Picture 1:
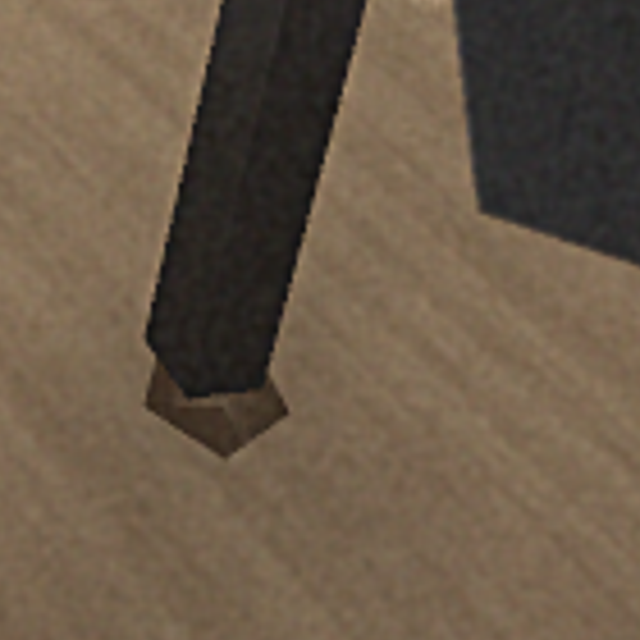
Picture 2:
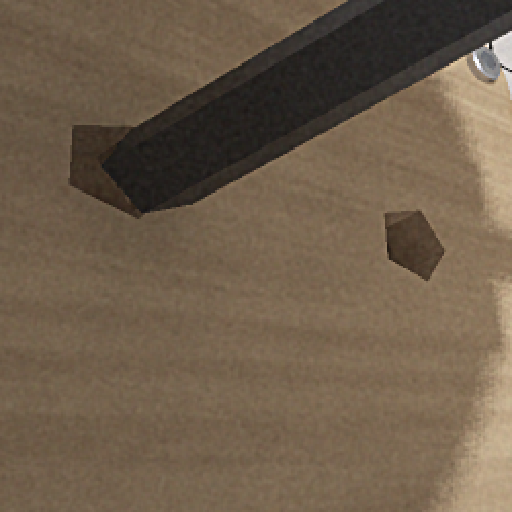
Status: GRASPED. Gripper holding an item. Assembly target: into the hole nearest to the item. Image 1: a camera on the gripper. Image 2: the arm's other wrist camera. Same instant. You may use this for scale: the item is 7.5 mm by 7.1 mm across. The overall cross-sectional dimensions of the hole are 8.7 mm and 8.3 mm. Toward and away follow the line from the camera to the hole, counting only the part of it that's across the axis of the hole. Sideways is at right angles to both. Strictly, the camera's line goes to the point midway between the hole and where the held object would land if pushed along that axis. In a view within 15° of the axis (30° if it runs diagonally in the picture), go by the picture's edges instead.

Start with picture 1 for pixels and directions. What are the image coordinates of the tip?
[208, 353]
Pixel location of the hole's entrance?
[214, 388]
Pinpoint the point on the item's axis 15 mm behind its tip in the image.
[256, 161]
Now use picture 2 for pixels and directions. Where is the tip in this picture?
[147, 175]
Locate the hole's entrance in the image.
[121, 167]
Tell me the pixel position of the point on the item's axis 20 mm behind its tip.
[326, 74]
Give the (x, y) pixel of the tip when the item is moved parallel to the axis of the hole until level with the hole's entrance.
[141, 179]
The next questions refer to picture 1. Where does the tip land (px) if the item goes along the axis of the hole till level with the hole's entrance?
[204, 363]
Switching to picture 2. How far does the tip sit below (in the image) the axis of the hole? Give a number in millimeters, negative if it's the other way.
1.6
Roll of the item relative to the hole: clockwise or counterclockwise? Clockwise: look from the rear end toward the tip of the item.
Clockwise
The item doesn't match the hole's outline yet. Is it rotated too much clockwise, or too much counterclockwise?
It's rotated too much clockwise.
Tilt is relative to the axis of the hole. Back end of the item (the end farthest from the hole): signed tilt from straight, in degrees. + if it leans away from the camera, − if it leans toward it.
3°
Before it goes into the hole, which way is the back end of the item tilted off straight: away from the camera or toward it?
The back end is tilted 3° away from the camera.
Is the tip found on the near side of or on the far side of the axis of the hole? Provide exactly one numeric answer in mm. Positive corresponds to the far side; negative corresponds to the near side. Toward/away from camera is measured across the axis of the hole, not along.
0.5
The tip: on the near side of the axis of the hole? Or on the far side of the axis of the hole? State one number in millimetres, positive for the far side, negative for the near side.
0.5
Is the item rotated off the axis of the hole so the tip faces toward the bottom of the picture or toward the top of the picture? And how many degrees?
Up, 2 deg
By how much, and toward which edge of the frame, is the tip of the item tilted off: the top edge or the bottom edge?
2° toward the top edge
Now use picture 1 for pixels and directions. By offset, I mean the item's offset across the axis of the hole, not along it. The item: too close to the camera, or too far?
Too far
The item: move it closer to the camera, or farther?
Closer
